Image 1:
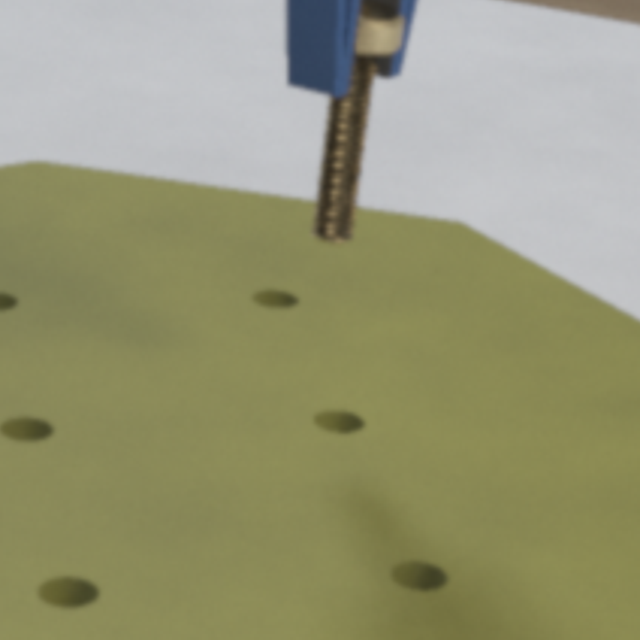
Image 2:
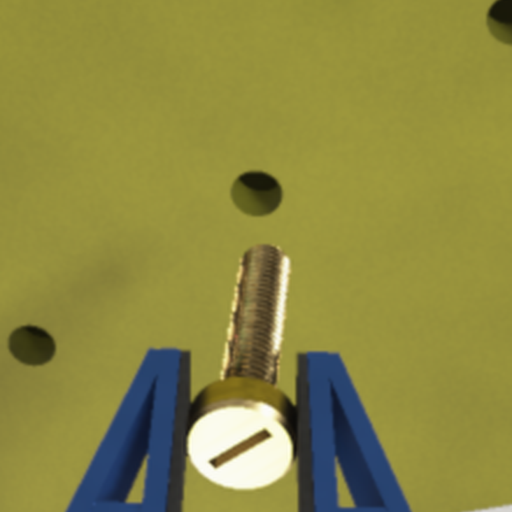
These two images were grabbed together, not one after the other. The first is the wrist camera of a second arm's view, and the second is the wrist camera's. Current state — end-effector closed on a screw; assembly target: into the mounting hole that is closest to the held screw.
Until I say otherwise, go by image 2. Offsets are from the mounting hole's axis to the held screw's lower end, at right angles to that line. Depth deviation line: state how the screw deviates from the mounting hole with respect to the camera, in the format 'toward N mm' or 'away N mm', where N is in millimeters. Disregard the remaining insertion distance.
toward 5.4 mm
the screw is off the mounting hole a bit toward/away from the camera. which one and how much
toward, 5.4 mm
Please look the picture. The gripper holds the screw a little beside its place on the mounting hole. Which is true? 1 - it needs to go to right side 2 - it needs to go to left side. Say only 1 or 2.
2
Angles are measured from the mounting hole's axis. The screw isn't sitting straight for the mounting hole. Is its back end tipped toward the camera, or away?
Away
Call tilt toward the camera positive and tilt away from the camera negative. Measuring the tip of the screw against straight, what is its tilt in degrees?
+3°
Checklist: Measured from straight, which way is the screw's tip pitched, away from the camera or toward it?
The tip is pitched 3° toward the camera.
